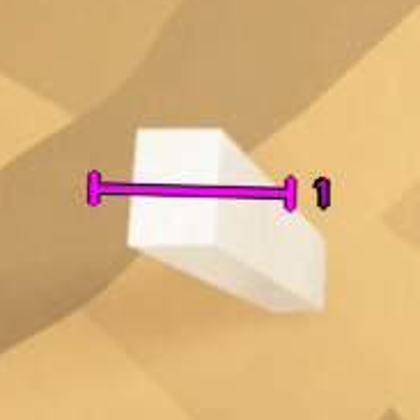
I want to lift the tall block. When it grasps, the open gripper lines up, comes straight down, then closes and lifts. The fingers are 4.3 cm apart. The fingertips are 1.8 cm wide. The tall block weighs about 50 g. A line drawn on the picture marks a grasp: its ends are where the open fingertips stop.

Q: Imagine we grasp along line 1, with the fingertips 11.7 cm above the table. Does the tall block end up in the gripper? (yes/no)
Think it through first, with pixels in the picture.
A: Open fingertips: (94, 188) and (290, 193)
Way in: clear.
The fingers overlap it by 0.7 cm from their tips.
Width at the pads: 1.7 cm
Once gripped, the pads press on it head-on.
Weight: about 50 g
Center of mass: (252, 241), 0.1 cm horizontally from the middle of where it's gripped
The pads can hold that.
Answer: yes
